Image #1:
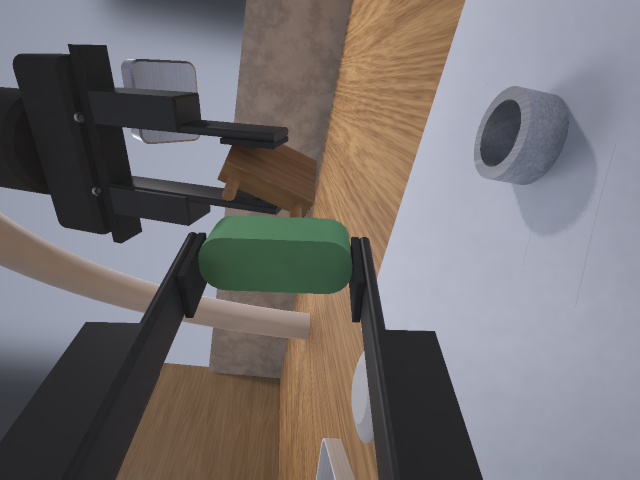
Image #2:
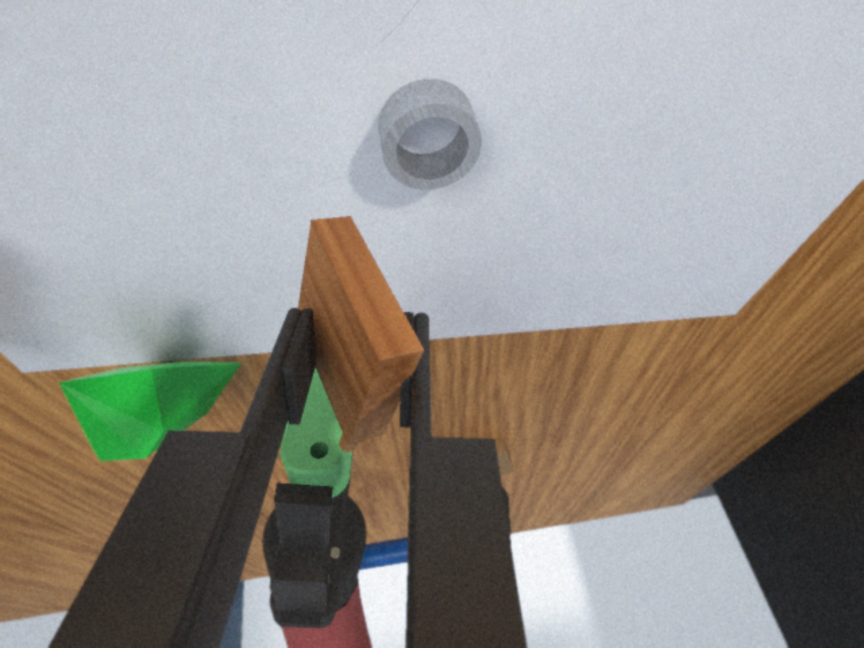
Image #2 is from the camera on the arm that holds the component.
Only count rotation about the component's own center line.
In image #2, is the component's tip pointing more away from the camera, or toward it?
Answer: Away
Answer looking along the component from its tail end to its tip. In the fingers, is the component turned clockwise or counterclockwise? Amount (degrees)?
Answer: Counterclockwise, 27.1 degrees
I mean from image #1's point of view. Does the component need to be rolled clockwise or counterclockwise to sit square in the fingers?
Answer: Counterclockwise
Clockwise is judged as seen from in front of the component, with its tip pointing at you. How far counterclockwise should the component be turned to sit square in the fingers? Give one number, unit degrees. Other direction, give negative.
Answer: 27.1
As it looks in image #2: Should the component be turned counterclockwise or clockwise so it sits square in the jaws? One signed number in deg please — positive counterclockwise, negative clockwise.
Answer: -27.1
